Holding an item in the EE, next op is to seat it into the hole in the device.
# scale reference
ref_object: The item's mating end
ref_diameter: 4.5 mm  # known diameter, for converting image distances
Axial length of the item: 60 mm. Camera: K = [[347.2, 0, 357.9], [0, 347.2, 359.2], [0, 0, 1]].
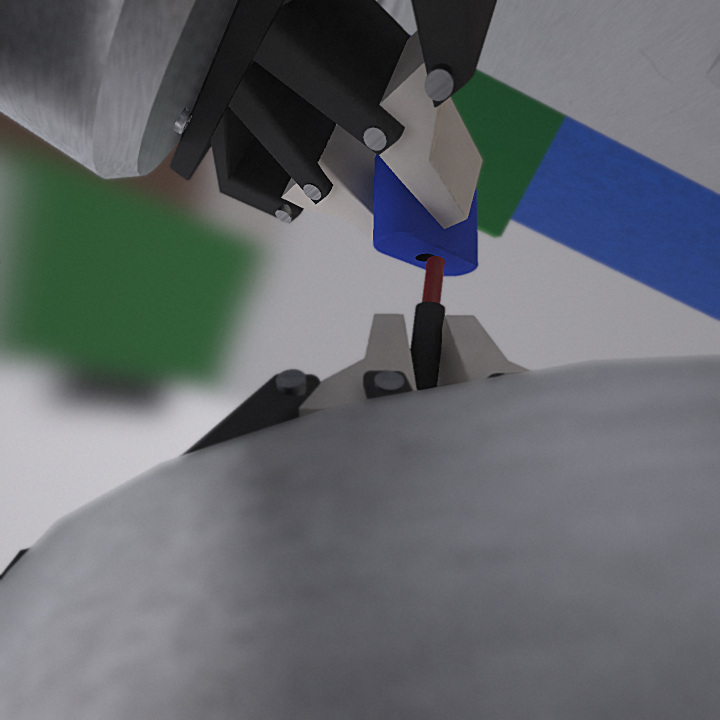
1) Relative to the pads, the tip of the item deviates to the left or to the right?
right
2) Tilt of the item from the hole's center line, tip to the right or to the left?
right
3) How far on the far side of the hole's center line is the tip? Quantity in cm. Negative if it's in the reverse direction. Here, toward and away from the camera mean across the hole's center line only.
-0.40
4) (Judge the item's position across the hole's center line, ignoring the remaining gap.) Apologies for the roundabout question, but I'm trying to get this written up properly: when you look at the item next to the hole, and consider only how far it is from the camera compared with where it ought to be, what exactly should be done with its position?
Move it farther from the camera
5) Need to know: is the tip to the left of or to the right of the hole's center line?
right
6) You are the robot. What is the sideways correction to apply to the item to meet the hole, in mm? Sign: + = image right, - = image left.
-2.7 mm
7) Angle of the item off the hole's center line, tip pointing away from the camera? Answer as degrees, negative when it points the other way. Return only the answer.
9
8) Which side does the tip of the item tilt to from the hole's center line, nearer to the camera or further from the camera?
further
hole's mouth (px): (425,257)
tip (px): (435,260)
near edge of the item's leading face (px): (436,255)
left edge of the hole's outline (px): (415,258)
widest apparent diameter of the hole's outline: 20 px
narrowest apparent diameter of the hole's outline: 8 px
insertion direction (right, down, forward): [0.02, -0.99, 0.11]
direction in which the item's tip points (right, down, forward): [0.16, -0.96, 0.25]
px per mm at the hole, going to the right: 3.9
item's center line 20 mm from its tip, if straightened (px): (436,339)
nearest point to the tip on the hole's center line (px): (425,267)
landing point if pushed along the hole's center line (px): (435,250)
